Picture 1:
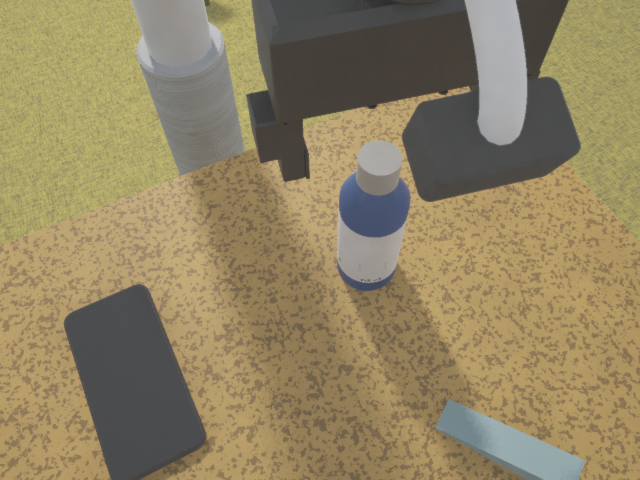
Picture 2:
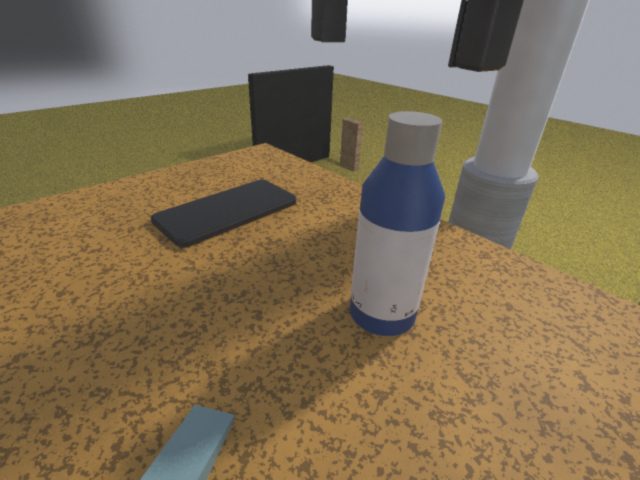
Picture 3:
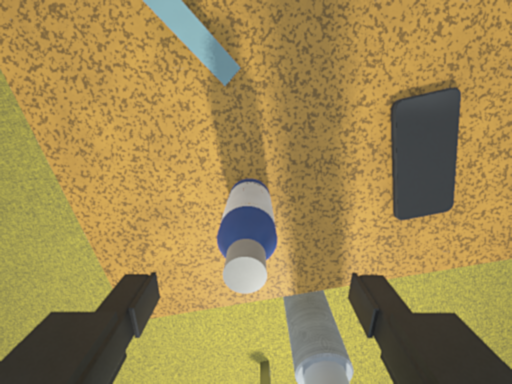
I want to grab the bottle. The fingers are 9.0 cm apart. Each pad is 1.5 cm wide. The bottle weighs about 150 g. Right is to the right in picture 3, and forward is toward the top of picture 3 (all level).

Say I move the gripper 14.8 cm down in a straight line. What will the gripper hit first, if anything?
The bottle
